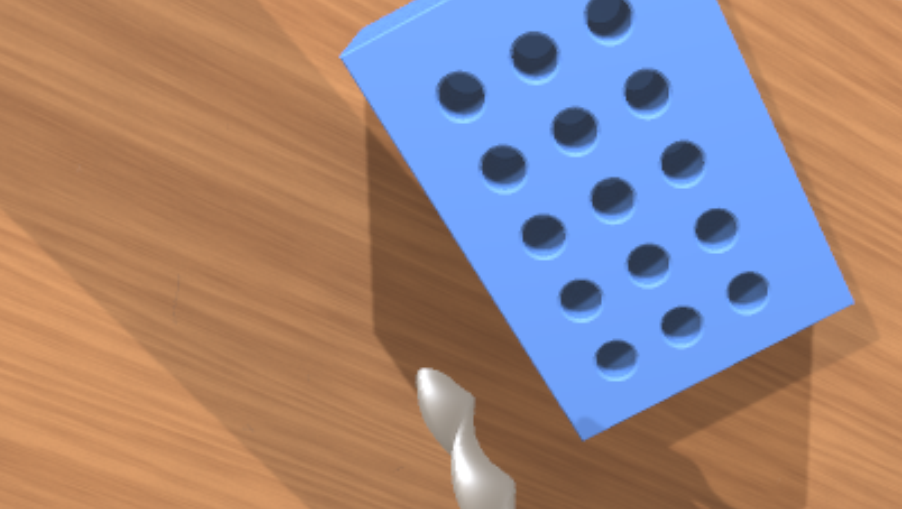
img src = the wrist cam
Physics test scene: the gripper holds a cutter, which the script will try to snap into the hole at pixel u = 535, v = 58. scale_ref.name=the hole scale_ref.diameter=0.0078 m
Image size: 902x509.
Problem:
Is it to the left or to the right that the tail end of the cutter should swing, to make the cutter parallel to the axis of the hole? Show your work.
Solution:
Leading end at x=437, y=382
20 mm back along its center line: x=474, y=467
If it were straight, that would be at x=428, y=449
The difference has a component of 46.8 px to the right
At about 7.76 px/mm, that's 46.8 / 7.76 = 6.0 mm
Its tail end leans asin(6.0 / 20) = 17° that way, so its leading end points to the left
Final answer: left
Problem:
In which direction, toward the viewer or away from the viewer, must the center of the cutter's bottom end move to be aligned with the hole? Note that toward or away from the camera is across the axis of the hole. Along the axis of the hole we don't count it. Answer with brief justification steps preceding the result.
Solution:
Leading end at x=437, y=382, hole at x=535, y=58
Gap along the axis ≈ 46.1 mm
Pushed straight in, it lands at x=452, y=273
Its miss has a component of 221.0 px away from the viewer
Scale that way ≈ 5.5 px/mm
Offset = 221.0 / 5.5 = 40.2 mm
Final answer: toward
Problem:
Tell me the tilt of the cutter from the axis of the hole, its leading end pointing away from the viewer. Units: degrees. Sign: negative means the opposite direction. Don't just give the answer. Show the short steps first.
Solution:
Leading end at x=437, y=382
20 mm back along its center line: x=474, y=467
If it were straight, that would be at x=428, y=449
The difference has a component of 20.9 px away from the viewer
At about 6.61 px/mm, that's 20.9 / 6.61 = 3.2 mm
Its tail end leans asin(3.2 / 20) = 9° that way, so its leading end points toward the viewer
Final answer: -9
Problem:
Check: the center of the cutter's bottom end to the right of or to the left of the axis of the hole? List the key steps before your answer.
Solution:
Leading end at x=437, y=382, hole at x=535, y=58
Gap along the axis ≈ 46.1 mm
Pushed straight in, it lands at x=452, y=273
Its miss has a component of 71.6 px to the left
Scale that way ≈ 5.74 px/mm
Offset = 71.6 / 5.74 = 12.5 mm
Final answer: left
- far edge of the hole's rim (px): x=533, y=81
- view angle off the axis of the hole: 10°
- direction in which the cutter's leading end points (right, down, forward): [-0.42, -0.55, 0.72]
